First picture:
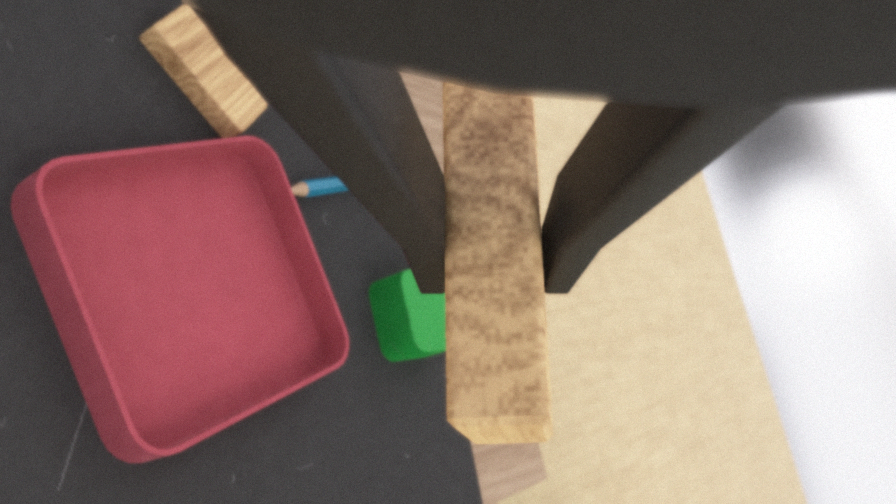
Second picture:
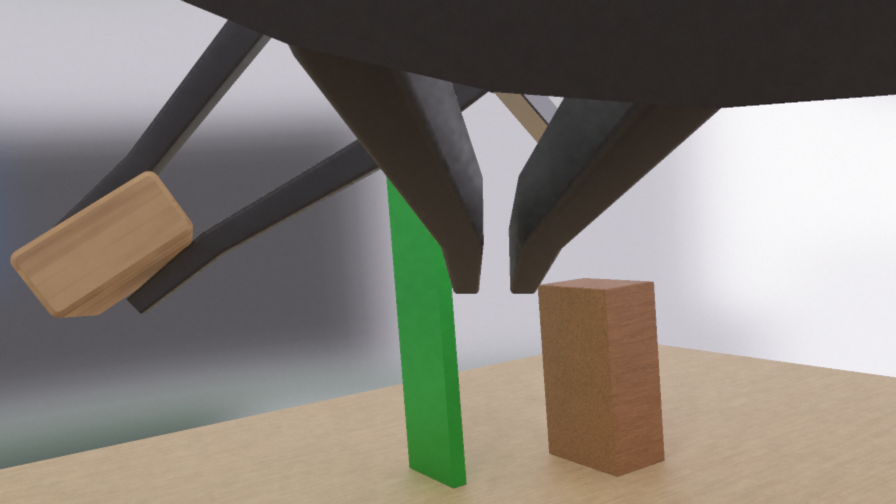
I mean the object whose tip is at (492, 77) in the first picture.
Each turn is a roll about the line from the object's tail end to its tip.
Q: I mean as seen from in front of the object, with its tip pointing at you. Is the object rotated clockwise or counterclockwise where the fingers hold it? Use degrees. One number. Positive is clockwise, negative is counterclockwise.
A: 8
